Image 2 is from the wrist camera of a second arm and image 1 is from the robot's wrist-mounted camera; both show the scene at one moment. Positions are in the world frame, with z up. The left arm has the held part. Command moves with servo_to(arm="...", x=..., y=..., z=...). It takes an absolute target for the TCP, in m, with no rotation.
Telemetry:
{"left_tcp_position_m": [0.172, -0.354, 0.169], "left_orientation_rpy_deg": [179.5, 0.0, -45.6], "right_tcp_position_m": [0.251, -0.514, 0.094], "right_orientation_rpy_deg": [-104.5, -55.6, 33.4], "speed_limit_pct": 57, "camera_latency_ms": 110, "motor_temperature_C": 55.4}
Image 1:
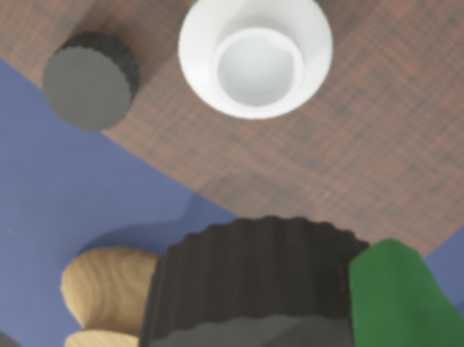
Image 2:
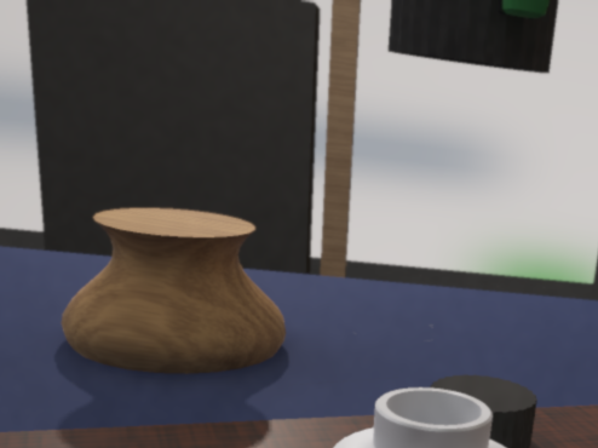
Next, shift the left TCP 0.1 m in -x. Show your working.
Now at [0.172, -0.354, 0.169]
Move by [-0.100, 0.000, 0.000]
x: 0.172 - 0.100 = 0.072
y: -0.354 + 0.000 = -0.354
z: 0.169 + 0.000 = 0.169
So: servo_to(arm="left", x=0.072, y=-0.354, z=0.169)
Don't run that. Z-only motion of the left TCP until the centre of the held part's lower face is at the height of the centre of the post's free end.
servo_to(arm="left", x=0.172, y=-0.354, z=0.089)
